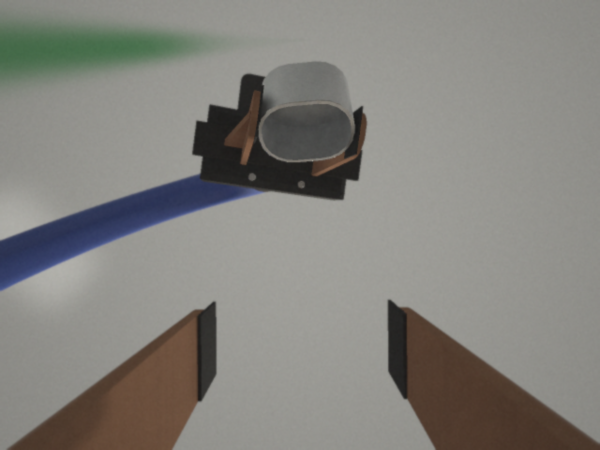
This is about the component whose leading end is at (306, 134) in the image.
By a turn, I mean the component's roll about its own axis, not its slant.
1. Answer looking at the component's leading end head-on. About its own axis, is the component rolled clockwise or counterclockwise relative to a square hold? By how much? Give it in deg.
Counterclockwise, 19°

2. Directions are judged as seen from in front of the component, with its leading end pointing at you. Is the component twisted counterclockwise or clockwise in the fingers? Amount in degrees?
Counterclockwise, 19°

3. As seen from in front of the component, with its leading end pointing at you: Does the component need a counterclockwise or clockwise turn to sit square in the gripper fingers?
Clockwise
